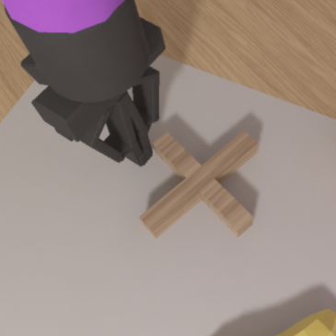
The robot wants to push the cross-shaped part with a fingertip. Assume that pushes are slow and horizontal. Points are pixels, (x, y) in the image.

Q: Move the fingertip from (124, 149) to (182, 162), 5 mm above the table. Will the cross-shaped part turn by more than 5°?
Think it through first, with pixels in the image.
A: In the image, it goes mostly right.
The center of mass is at (201, 182).
The push's line passes above the center of mass.
Pushing right, above the center of mass, turns it clockwise.
Answer: Yes
